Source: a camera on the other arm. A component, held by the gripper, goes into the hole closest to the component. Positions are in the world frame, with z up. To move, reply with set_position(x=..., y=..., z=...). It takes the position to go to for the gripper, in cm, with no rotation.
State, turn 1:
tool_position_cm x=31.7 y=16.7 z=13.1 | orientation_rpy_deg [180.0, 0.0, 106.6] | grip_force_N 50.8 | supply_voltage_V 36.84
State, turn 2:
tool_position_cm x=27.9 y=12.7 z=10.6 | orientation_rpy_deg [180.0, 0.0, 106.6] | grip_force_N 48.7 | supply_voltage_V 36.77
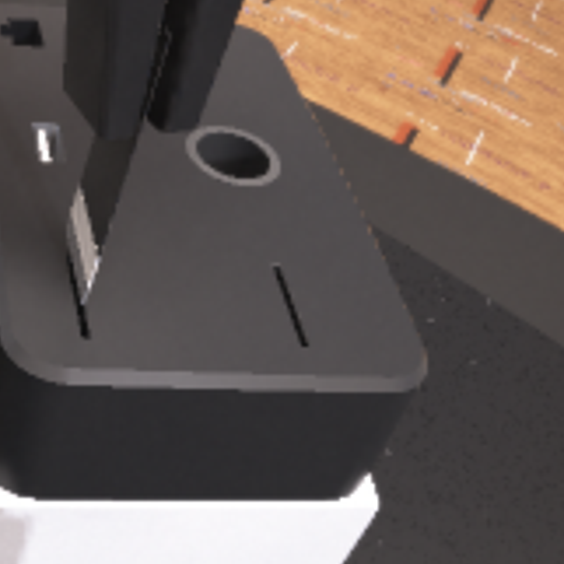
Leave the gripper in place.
set_position(x=27.9, y=12.7, z=10.6)
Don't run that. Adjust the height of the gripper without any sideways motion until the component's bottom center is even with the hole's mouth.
set_position(x=27.9, y=12.7, z=10.6)
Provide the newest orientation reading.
[180.0, 0.0, 106.6]
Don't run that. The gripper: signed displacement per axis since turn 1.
x=-3.8 y=-4.0 z=-2.5
